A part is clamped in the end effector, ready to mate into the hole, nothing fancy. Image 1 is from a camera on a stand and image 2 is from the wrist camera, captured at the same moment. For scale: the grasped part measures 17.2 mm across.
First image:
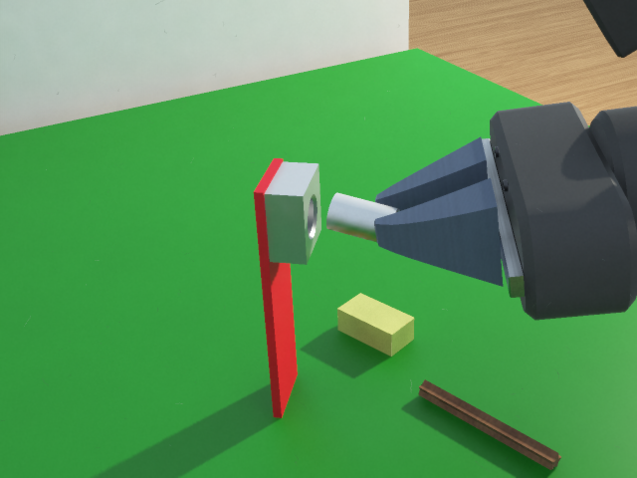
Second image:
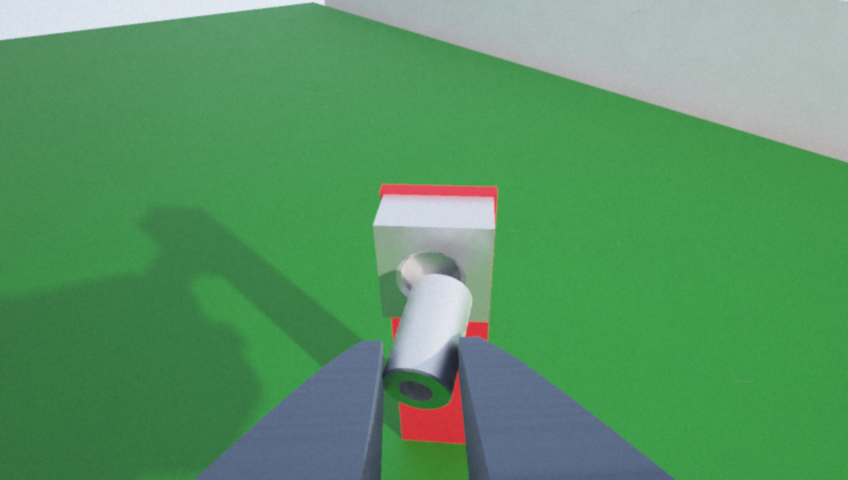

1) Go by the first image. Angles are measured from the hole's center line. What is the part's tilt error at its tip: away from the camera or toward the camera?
The tip is off by 3° away from the camera.
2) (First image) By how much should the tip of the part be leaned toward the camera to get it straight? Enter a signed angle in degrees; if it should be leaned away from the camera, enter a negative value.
3°
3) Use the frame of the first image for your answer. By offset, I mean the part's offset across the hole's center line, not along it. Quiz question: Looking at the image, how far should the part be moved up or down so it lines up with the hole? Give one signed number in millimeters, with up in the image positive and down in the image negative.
-3 mm
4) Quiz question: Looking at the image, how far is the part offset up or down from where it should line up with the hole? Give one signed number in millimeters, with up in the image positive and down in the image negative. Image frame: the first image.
+3 mm
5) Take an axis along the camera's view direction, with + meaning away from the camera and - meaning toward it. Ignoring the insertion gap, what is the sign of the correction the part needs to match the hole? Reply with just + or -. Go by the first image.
-
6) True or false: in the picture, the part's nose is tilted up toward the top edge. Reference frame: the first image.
True
